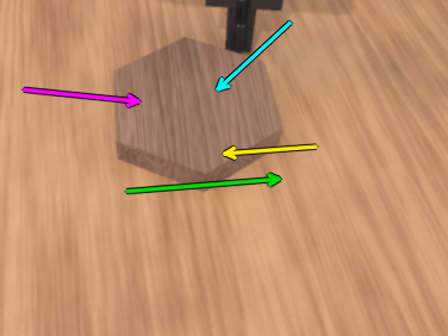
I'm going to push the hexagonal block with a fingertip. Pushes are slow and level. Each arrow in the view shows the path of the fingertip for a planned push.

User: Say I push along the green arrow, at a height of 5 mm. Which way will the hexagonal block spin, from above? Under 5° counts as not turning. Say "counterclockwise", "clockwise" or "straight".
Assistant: counterclockwise
